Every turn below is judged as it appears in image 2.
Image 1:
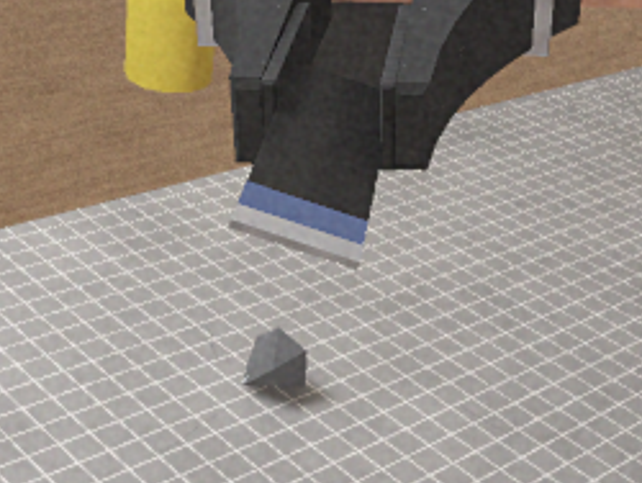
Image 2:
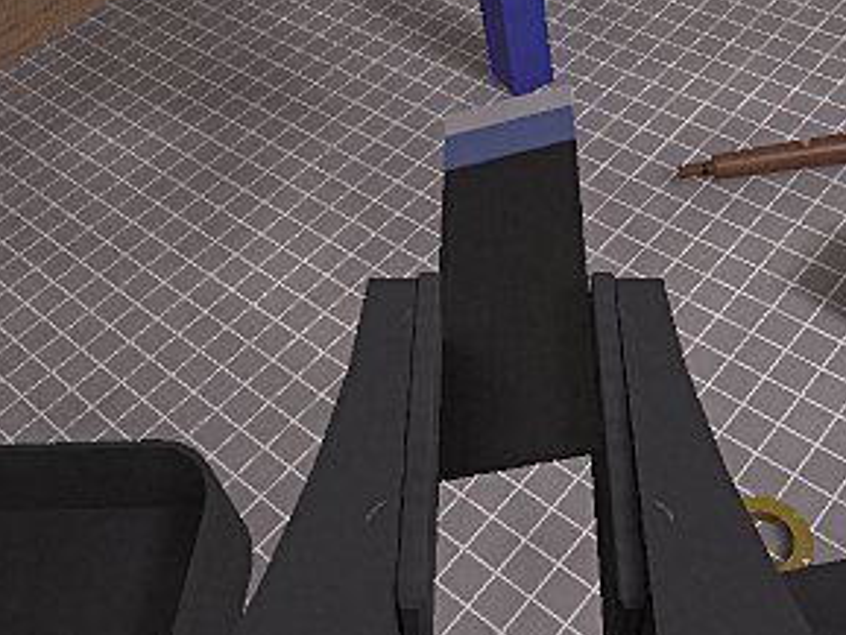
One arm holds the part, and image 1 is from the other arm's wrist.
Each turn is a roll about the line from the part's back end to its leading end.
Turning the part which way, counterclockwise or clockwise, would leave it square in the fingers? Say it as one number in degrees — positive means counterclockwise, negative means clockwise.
-18

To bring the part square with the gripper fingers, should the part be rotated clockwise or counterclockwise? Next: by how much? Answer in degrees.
clockwise, 18°
